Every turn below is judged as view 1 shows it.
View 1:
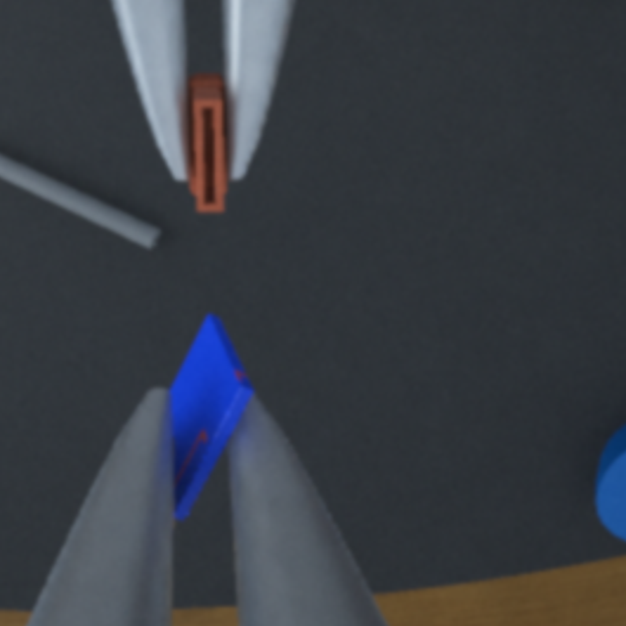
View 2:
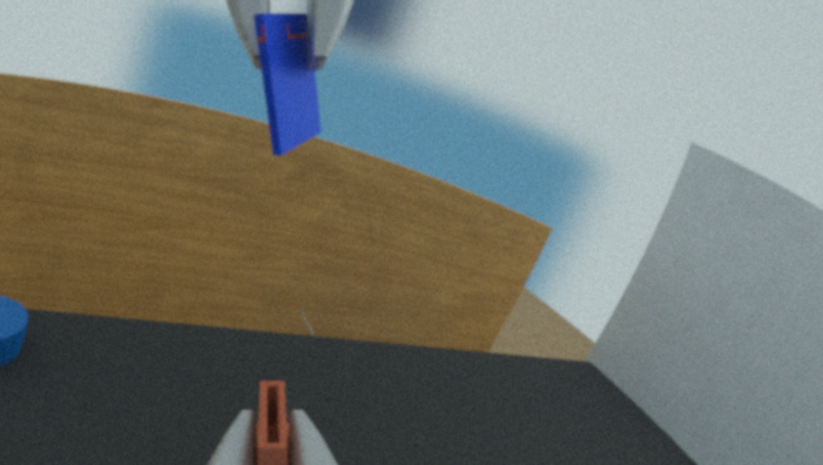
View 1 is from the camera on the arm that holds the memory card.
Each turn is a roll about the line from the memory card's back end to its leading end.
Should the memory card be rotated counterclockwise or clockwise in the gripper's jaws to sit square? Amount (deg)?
27 degrees counterclockwise
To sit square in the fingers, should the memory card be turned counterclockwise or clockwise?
counterclockwise
